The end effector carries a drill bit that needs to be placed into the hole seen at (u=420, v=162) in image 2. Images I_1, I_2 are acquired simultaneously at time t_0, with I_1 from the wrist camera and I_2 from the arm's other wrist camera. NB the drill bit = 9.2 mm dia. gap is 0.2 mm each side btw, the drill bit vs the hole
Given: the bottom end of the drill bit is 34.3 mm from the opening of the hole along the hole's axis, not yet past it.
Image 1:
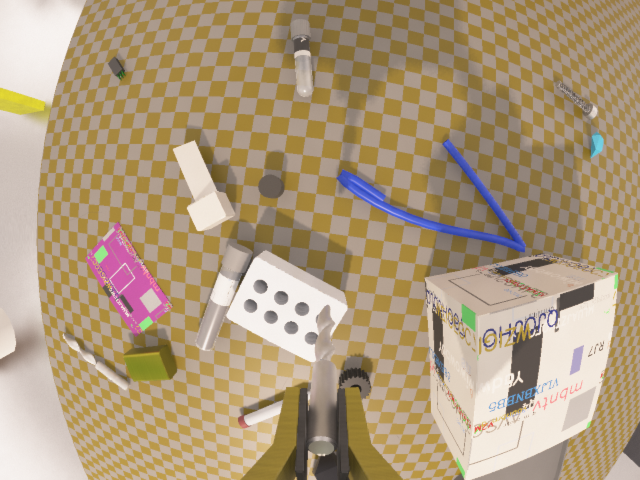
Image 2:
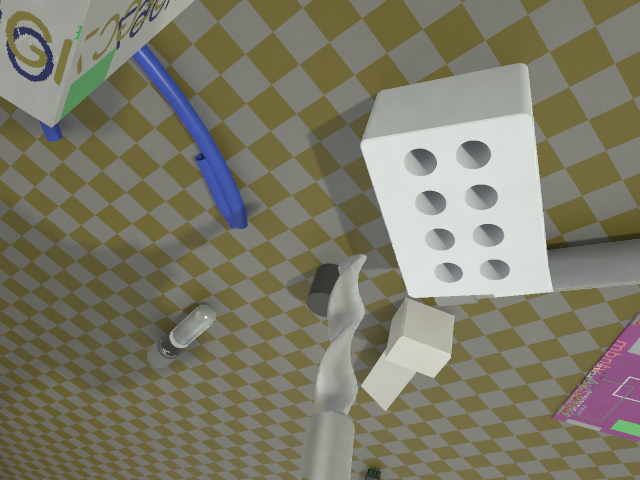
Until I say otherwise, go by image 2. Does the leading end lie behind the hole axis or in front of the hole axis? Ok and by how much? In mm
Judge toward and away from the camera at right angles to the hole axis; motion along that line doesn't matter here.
12.6 mm behind
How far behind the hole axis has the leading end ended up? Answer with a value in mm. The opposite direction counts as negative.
12.6
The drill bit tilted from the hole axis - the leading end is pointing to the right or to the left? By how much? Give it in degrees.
6° left
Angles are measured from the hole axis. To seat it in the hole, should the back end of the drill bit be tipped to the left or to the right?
left
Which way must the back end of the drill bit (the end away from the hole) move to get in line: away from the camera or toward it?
Away from the camera
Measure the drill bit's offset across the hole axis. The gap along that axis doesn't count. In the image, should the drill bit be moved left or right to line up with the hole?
Right
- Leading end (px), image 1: [326, 312]
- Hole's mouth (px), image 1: [322, 319]
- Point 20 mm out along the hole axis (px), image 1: [322, 331]
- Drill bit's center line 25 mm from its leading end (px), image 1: [325, 336]
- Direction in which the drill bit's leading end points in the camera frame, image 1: [0.02, -0.27, 0.96]
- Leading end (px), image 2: [352, 262]
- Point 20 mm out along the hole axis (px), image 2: [412, 204]
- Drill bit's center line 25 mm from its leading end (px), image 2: [343, 331]
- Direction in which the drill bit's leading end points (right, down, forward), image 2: [0.13, -0.61, 0.78]
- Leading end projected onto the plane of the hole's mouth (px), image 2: [373, 186]
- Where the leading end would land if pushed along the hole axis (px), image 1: [326, 294]
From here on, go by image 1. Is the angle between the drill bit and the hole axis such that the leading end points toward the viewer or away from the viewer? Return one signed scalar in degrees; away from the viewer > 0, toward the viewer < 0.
-8
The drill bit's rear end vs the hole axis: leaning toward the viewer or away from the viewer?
Away
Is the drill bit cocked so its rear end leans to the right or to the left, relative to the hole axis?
Left
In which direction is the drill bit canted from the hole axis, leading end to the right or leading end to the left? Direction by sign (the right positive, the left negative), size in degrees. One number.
2
